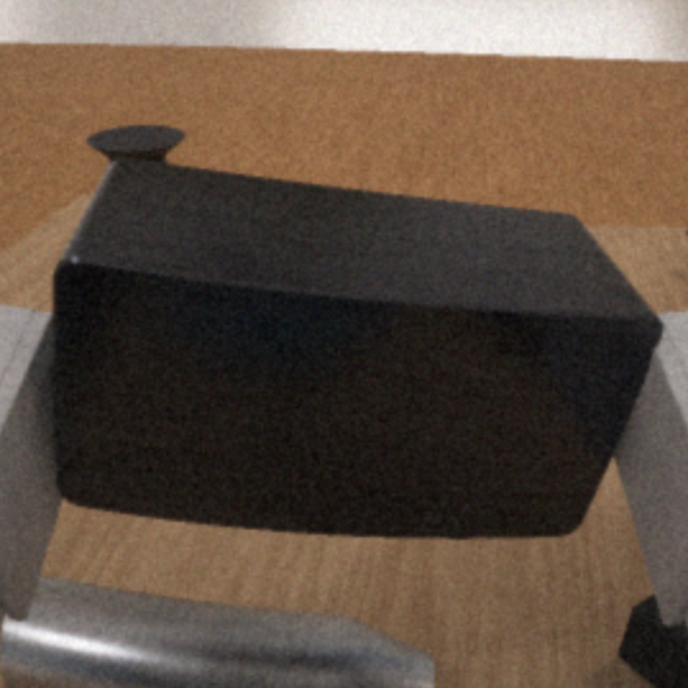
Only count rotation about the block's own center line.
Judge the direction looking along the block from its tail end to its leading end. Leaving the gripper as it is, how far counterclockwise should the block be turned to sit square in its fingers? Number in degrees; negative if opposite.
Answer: +9
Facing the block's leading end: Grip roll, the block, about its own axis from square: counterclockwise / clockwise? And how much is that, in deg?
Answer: Counterclockwise, 9°
